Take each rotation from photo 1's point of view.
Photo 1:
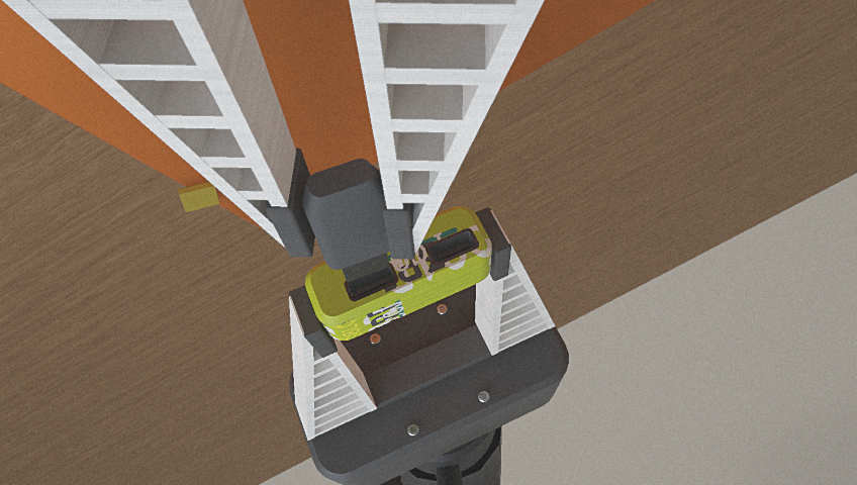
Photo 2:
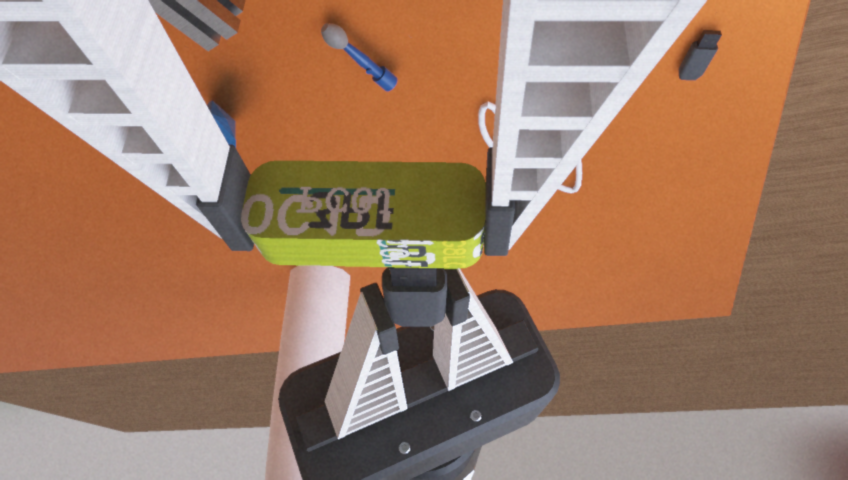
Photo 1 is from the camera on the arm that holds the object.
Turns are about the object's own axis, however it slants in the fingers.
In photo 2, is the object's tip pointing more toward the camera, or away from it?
toward
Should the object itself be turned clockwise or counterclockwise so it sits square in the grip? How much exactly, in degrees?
24° clockwise
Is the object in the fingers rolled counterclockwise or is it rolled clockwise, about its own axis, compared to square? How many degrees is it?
24° counterclockwise
